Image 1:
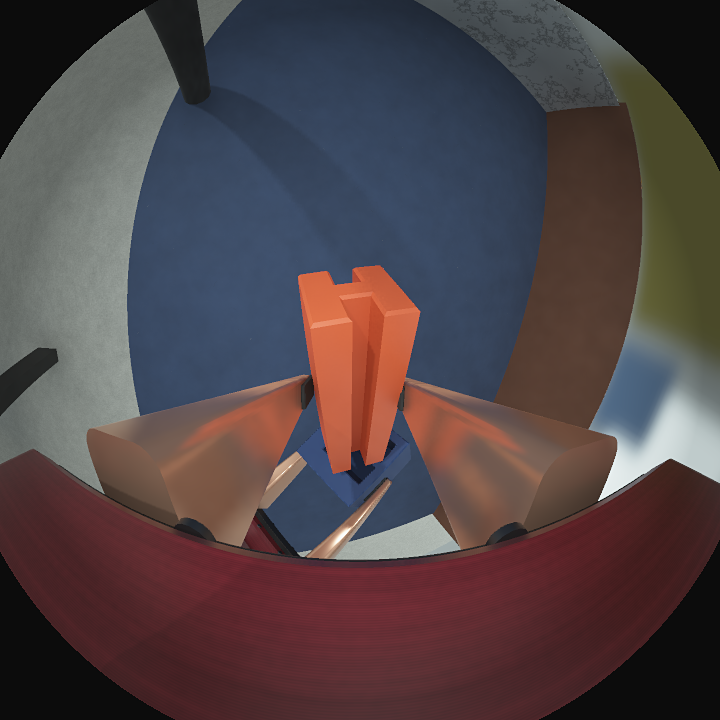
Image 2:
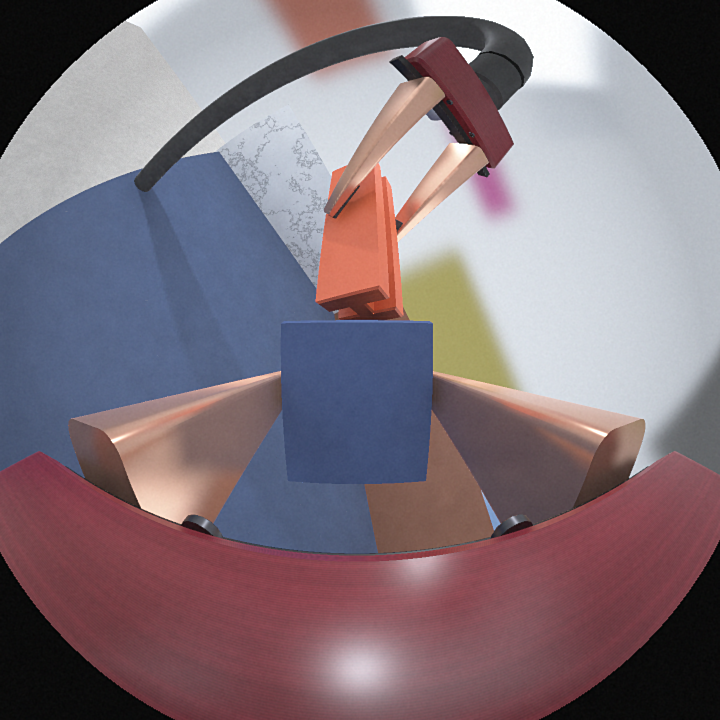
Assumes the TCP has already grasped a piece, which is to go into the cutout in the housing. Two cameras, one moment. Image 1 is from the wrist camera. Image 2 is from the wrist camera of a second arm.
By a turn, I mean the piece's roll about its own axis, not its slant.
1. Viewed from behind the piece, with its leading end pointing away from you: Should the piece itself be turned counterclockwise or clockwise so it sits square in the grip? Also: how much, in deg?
clockwise, 17°

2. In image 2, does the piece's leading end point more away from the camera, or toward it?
toward

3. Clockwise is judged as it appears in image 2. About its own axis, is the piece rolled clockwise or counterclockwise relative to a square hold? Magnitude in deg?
clockwise, 17°
